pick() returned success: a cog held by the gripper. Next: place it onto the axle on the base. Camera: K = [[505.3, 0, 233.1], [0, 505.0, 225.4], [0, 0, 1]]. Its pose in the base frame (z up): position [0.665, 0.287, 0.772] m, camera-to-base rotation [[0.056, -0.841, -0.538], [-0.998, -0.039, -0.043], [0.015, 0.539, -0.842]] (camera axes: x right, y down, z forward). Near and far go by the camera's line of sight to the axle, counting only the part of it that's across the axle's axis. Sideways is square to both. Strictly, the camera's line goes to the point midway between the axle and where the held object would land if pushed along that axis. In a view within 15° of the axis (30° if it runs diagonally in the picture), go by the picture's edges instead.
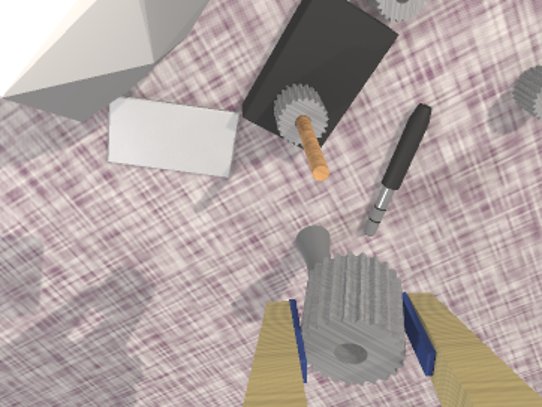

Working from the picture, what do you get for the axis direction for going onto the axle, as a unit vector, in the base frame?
[0.00, 0.00, -1.00]
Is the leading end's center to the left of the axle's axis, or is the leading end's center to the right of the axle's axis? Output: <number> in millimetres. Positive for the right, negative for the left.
-1.5
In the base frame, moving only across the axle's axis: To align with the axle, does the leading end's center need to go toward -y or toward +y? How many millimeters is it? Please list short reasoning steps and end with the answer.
Move to the right ≈ 1.5 mm, along [0.42, -0.91, 0.00]
Move away from the viewer ≈ 3.4 mm, along [-0.91, -0.42, 0.00]
y: 1.5 × -0.91 + 3.4 × -0.42 = -2.8 mm
=> -y, 2.8 mm
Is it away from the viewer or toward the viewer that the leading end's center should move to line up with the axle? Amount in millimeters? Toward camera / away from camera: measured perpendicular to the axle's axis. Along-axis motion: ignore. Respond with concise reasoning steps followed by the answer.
Leading end at (353, 286), axle at (321, 173)
Gap along the axis ≈ 60.0 mm
Pushed straight on, it lands at (313, 166)
Its miss has a component of 9.4 px toward the viewer
Scale that way ≈ 2.74 px/mm
Offset = 9.4 / 2.74 = 3.4 mm
=> Away, 3.4 mm
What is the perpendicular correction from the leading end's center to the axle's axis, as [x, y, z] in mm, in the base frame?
[-2.5, -2.8, 0.0]
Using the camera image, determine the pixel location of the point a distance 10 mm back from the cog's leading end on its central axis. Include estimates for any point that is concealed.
(352, 320)
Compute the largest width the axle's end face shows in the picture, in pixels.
17 px
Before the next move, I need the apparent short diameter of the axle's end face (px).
15 px
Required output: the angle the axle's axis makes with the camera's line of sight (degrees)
29°
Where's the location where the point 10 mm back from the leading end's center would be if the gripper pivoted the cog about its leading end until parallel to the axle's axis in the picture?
(364, 317)
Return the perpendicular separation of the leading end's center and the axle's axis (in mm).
3.8 mm
